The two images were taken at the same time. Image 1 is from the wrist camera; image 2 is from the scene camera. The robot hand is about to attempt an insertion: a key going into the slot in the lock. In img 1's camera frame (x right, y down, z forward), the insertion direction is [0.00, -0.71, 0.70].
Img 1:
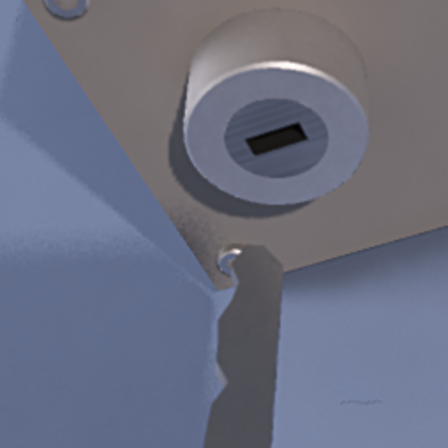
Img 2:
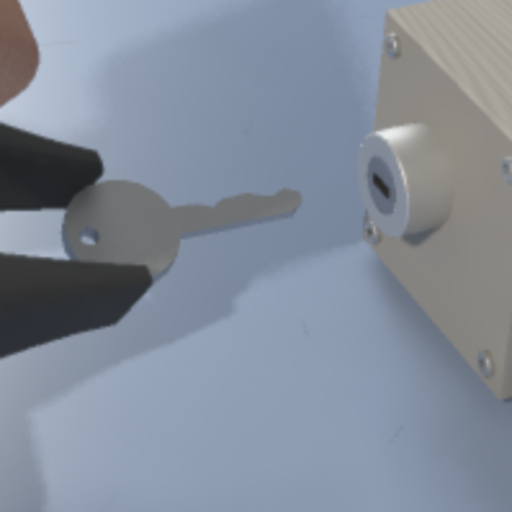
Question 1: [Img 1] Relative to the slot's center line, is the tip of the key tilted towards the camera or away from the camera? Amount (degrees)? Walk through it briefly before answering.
Tip at (255, 252)
20 mm back along its center line: (242, 393)
If it were straight, that would be at (249, 394)
The difference has a component of 0.6 px towards the camera
At about 6.29 px/mm, that's 0.6 / 6.29 = 0.1 mm
Its back end leans asin(0.1 / 20) = 0° that way
Final answer: 0 degrees
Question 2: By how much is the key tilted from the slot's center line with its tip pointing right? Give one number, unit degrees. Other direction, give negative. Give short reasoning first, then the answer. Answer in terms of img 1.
Tip at (255, 252)
20 mm back along its center line: (242, 393)
If it were straight, that would be at (249, 394)
The difference has a component of 7.3 px left
At about 10.04 px/mm, that's 7.3 / 10.04 = 0.7 mm
Its back end leans asin(0.7 / 20) = 2° that way, so its tip points right
Final answer: 2
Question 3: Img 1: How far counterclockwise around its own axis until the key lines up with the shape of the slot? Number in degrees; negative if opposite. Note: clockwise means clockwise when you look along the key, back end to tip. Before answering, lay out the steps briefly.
Across its tip, its midline runs from (246, 252) to (263, 252)
Matched to the slot, that would run from (247, 254) to (263, 250)
So it's rolled about 22° clockwise
Final answer: 22
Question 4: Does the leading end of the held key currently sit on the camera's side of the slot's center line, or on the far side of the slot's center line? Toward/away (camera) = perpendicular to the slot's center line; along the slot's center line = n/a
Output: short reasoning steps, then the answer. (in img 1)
Img 1: tip at (255, 252), slot at (276, 139)
Img 2: tip at (299, 198), slot at (381, 185)
Let g be the gap along the axis, d the offset away from img 1's camera, and s the offset to the right in img 1
s ≈ -2.0 mm
In img 1 it looks 12.5 mm out along the axis: 0.65 g + 0.76 d + 0.01 s = 12.5
In img 2 it looks 17.2 mm out along the axis: 0.9 g + 0.39 d - 0.19 s = 17.2
Solving: g = 18.4 mm, d = 0.8 mm
Final answer: far side
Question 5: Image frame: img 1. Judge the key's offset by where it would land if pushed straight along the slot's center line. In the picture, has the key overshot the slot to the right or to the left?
It has overshot to the left.
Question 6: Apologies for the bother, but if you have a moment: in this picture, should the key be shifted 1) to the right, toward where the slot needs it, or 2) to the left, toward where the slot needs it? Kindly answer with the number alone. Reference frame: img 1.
1
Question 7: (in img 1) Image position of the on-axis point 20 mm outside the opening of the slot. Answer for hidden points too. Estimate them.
(273, 258)
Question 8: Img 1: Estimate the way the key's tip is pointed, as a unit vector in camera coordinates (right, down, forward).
[0.04, -0.71, 0.71]
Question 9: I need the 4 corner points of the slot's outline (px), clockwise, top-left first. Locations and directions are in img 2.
(374, 170), (390, 188), (389, 200), (372, 182)
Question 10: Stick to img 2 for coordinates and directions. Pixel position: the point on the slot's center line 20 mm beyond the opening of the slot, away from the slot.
(296, 206)
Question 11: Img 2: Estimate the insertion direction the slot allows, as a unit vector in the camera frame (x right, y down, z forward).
[0.88, -0.13, 0.46]
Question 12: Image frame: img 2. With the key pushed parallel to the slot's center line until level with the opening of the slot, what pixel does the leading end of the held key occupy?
(376, 180)
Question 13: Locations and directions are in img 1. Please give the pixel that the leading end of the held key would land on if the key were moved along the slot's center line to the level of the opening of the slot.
(259, 145)
